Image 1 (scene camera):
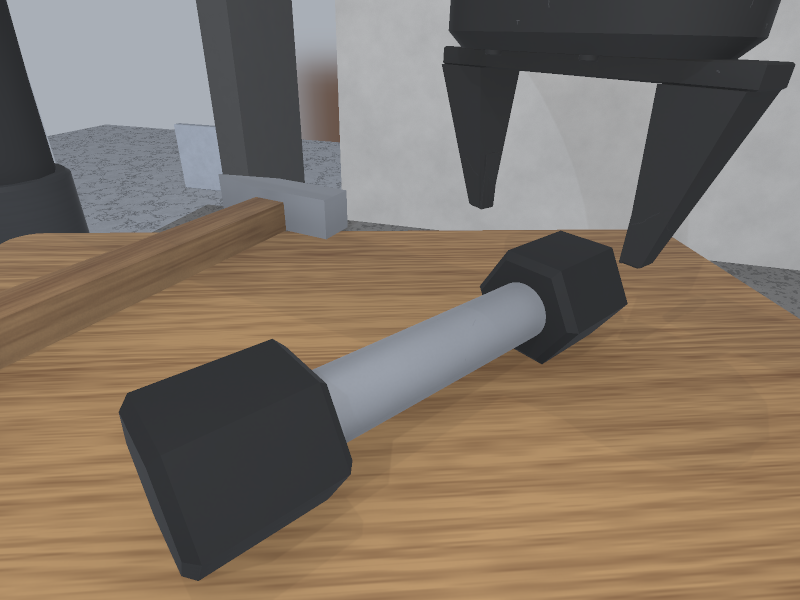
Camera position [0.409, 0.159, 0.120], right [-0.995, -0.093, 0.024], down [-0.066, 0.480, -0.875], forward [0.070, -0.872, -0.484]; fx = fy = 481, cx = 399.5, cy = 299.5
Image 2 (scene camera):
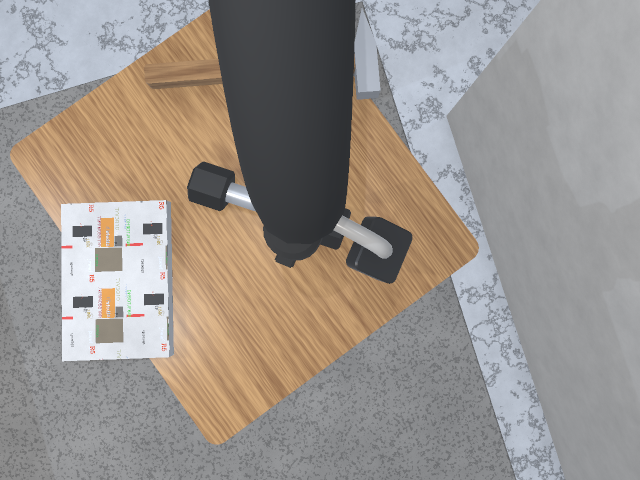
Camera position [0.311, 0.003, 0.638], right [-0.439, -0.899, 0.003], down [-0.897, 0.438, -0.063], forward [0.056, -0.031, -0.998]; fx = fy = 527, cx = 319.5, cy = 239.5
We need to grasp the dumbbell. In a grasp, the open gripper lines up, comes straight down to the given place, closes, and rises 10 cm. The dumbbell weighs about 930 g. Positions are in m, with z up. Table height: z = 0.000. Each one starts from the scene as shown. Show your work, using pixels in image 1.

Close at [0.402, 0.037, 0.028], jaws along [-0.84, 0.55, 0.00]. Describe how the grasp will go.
Open fingertips: [378, 337] and [545, 415]
Their height above the table: 0.028 m
Way in: clear.
The fingers overlap it by 0.006 m from their tips.
They meet a corner or a slope.
That's too steep for friction to hold.
Answer: It slips out of the fingers as they lift.

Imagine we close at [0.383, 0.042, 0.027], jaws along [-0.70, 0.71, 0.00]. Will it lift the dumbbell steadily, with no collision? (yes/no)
Open fingertips: [445, 342] and [609, 448]
Their height above the table: 0.027 m
Way in: a finger hits the dumbbell at [433, 326].
Answer: no
